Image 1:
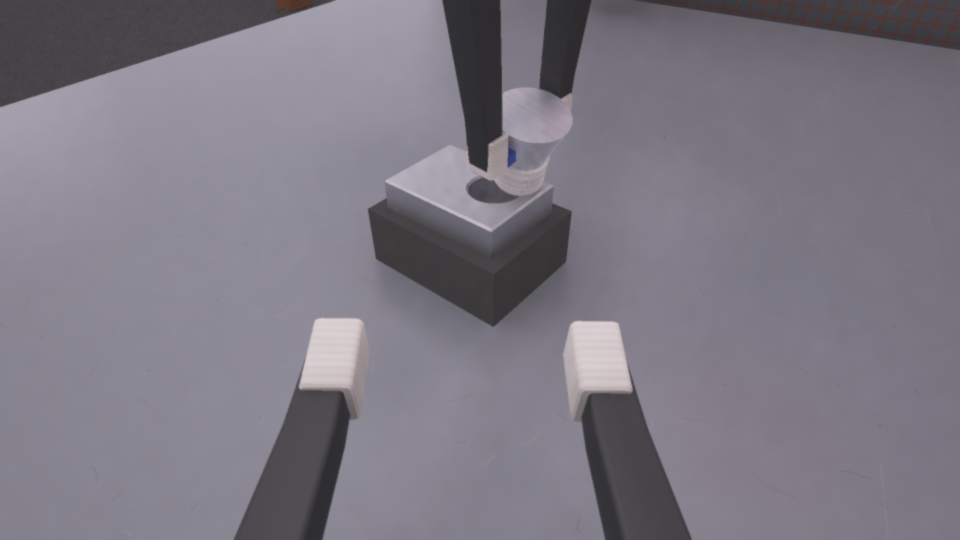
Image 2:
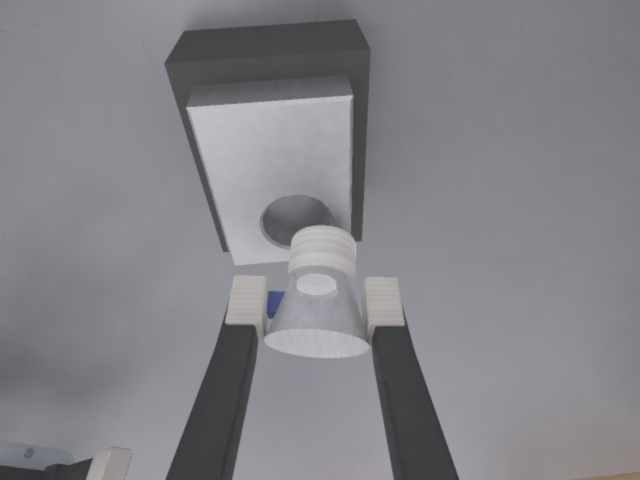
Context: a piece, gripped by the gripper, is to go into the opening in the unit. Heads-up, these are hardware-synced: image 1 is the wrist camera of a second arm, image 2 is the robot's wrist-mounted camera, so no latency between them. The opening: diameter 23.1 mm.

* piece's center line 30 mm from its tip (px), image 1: [529, 125]
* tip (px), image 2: [323, 241]
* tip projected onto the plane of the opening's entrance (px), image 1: [517, 184]
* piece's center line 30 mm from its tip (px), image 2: [317, 327]
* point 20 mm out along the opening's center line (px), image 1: [494, 146]
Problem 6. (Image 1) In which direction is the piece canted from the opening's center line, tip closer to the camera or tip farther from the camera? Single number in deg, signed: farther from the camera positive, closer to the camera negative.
16
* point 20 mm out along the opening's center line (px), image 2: [298, 268]
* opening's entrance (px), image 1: [494, 187]
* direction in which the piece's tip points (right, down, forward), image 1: [-0.09, 0.55, 0.83]
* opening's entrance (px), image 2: [297, 224]
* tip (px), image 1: [517, 177]
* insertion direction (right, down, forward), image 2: [-0.07, -0.69, 0.72]
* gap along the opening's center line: 3.3 mm
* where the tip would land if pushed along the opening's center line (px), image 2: [323, 235]
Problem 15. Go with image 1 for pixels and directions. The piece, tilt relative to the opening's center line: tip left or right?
left
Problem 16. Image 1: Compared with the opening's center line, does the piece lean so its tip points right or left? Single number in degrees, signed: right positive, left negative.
-7
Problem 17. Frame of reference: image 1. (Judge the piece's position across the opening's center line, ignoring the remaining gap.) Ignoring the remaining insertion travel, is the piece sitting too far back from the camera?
Yes.
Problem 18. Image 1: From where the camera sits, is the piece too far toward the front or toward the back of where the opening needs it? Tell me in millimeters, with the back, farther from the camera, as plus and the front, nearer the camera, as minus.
+3.4 mm
